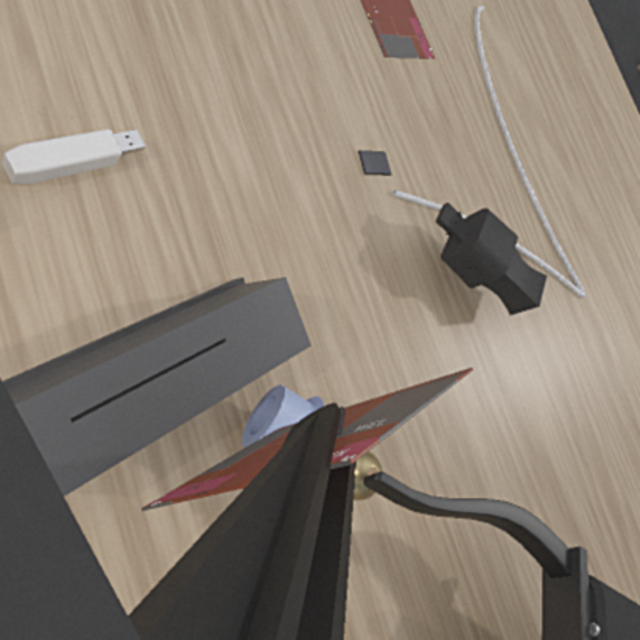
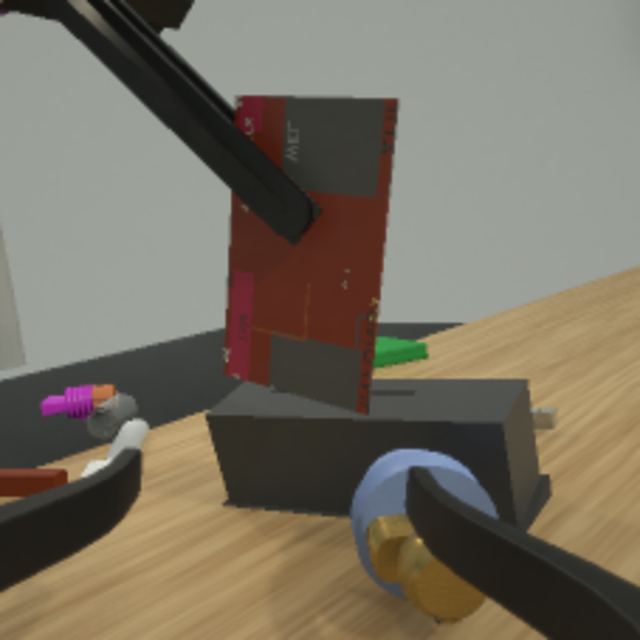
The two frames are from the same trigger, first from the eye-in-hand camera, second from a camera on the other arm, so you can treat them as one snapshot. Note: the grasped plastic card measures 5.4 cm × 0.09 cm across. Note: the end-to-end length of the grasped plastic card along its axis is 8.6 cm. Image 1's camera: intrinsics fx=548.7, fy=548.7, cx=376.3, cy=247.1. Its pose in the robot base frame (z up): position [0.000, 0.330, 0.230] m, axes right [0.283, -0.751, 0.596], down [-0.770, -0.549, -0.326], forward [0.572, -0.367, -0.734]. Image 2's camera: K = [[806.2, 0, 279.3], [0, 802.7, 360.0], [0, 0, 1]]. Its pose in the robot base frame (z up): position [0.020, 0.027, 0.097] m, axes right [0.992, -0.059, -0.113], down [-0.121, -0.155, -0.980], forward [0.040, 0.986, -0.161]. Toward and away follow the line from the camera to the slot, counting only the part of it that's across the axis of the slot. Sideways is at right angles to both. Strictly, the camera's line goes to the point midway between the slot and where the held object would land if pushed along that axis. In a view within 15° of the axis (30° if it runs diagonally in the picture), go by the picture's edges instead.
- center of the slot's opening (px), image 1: [156, 376]
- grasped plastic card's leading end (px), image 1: [218, 464]
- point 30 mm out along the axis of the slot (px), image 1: [196, 380]
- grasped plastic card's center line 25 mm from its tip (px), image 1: [264, 451]
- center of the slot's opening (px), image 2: [339, 392]
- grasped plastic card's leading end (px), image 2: [291, 393]
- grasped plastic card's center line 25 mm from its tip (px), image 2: [297, 313]
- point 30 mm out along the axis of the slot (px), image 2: [321, 310]
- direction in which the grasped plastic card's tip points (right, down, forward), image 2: [-0.06, 0.96, 0.26]
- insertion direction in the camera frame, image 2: [0.22, 0.92, 0.34]
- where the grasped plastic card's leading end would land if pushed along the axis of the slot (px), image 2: [301, 437]
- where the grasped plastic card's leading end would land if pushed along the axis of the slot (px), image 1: [197, 457]

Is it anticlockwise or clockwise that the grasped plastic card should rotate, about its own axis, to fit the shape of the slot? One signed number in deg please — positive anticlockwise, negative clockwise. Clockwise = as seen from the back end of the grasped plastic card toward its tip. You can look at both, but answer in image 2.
+7.8

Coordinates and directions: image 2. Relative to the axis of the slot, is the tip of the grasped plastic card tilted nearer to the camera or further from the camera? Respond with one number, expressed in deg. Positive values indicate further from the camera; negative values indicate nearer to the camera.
-4.3

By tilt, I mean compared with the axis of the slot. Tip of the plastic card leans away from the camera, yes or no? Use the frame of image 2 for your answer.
No

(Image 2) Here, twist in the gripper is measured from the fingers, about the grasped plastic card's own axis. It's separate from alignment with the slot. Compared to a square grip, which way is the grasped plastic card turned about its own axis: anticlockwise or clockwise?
clockwise

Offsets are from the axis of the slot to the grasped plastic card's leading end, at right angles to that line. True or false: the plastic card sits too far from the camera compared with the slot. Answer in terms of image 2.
False

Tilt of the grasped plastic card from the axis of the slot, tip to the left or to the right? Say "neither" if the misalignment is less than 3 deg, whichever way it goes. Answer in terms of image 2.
left

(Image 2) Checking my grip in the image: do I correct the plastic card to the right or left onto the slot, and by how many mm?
Right, 15 mm

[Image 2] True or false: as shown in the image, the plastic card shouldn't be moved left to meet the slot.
True

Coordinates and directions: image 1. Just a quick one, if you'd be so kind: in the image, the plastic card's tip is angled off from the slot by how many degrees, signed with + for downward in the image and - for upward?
+16.9°

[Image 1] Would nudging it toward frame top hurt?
No

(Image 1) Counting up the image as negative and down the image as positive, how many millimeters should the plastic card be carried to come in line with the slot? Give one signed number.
-22 mm
